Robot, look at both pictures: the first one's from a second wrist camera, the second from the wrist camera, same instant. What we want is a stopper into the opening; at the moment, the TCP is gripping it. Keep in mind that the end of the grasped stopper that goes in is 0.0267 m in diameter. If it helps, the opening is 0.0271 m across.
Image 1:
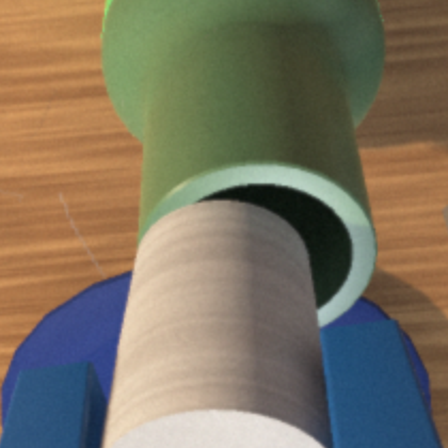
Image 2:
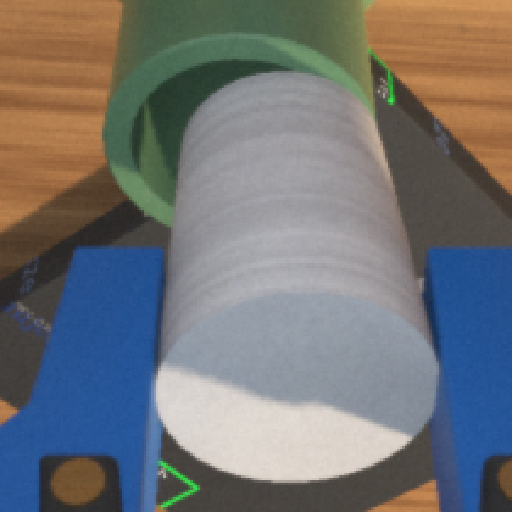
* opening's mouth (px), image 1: (257, 259)
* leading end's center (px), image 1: (222, 266)
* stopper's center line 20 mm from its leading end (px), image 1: (220, 375)
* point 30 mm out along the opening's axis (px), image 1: (268, 424)
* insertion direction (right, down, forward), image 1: [0.00, -0.60, 0.80]
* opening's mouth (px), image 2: (240, 146)
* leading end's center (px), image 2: (280, 151)
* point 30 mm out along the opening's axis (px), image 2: (235, 335)
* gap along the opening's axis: 0.7 mm
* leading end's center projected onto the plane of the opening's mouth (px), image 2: (280, 147)
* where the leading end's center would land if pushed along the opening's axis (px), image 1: (222, 263)

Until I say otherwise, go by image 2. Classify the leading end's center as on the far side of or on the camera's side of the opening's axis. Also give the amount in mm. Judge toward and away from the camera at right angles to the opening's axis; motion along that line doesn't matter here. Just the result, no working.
0.2 mm to the far side

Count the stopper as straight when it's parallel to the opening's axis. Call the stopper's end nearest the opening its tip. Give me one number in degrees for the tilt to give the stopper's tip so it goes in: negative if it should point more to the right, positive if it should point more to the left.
-2°

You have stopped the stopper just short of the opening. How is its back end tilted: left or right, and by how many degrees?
Right, 2°

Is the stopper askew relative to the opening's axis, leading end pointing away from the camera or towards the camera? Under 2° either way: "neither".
neither

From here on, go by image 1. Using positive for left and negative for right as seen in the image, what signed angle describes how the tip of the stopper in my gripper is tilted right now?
-2°

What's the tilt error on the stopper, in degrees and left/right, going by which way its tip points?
2° right
